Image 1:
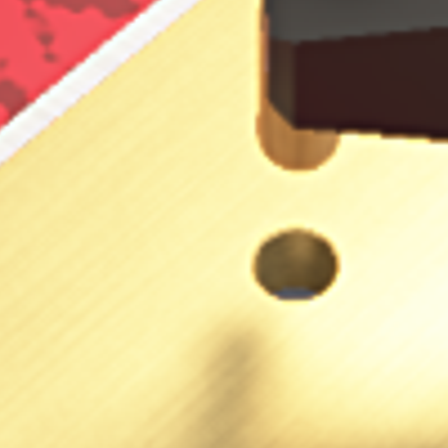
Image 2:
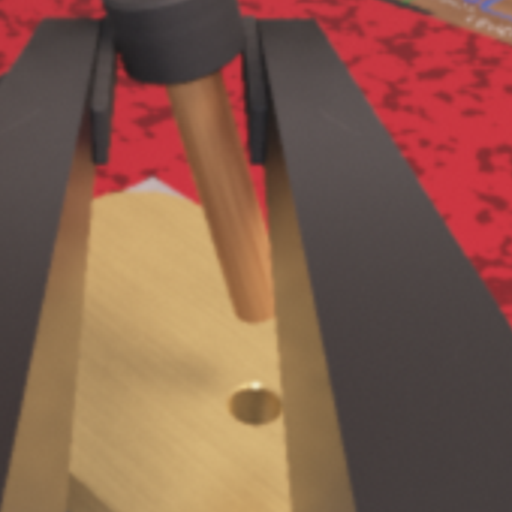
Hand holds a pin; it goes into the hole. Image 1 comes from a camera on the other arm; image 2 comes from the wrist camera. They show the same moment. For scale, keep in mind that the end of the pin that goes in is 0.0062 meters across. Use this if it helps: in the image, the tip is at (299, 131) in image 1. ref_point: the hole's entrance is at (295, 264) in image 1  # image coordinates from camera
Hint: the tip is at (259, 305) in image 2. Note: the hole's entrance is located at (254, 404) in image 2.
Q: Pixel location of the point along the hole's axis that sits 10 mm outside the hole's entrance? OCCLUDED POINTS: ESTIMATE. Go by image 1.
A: (296, 182)
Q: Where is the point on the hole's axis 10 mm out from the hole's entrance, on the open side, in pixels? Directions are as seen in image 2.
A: (257, 341)
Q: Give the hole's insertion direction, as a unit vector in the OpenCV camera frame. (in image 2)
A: [-0.01, 0.88, 0.47]
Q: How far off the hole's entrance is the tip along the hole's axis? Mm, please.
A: 16 mm
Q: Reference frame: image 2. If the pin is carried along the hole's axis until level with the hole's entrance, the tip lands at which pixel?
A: (255, 404)
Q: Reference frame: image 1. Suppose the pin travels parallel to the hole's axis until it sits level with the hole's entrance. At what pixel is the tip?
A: (297, 263)
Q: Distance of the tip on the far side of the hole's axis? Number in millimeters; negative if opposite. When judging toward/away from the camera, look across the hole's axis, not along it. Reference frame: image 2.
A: 0
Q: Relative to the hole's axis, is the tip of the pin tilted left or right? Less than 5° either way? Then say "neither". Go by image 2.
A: right
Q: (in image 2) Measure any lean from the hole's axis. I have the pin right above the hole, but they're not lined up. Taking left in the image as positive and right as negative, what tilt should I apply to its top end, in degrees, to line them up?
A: -15°
